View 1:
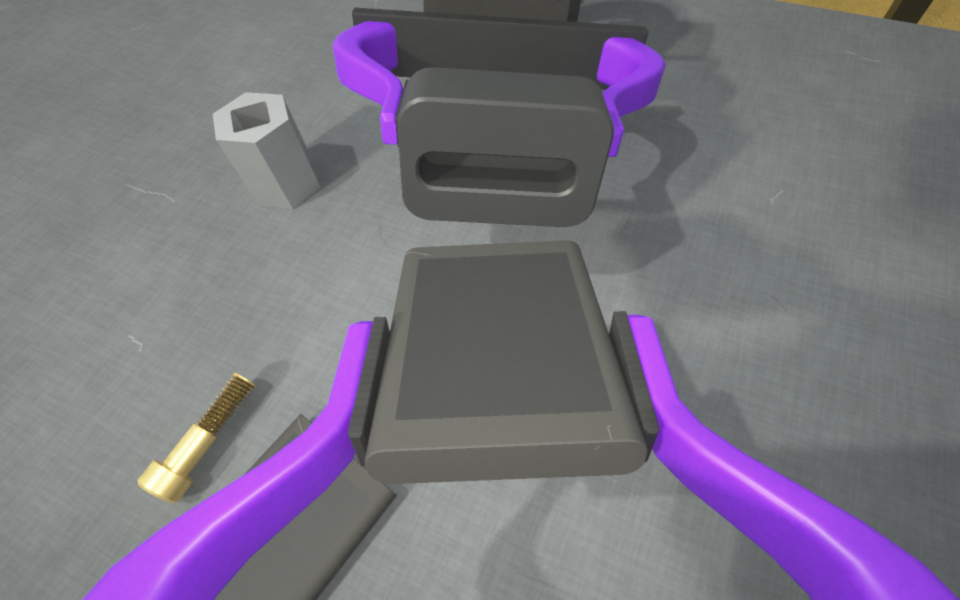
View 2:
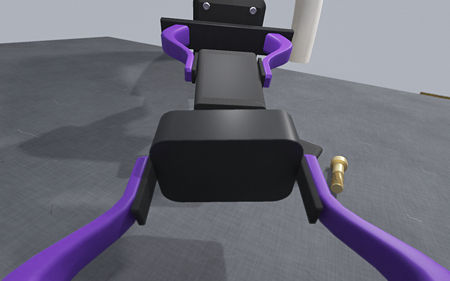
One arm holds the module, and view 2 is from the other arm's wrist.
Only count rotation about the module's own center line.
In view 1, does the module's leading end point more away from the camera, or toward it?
away
